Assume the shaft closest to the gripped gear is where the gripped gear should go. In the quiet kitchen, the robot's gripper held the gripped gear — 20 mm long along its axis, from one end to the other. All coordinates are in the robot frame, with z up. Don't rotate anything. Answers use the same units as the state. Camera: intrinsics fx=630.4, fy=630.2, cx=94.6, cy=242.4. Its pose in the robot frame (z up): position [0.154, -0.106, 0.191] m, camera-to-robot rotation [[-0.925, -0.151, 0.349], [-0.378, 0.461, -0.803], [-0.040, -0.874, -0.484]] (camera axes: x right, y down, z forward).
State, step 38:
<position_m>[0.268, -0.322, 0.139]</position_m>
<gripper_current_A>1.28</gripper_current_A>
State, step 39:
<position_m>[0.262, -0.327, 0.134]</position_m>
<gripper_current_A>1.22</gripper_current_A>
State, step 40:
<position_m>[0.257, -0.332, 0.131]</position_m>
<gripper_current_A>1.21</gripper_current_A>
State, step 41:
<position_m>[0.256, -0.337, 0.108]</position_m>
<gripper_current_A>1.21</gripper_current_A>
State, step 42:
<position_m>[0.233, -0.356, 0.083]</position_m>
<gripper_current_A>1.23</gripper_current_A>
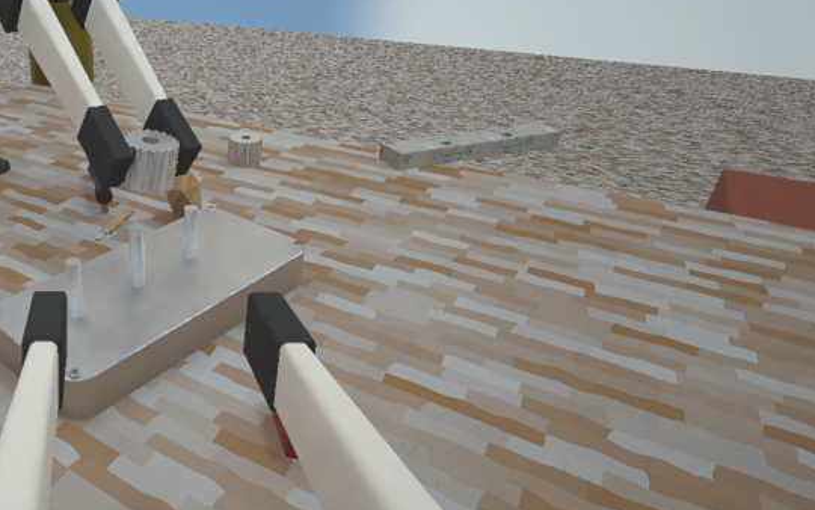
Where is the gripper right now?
[0.233, -0.356, 0.083]

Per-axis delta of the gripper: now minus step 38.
[-0.035, -0.034, -0.056]
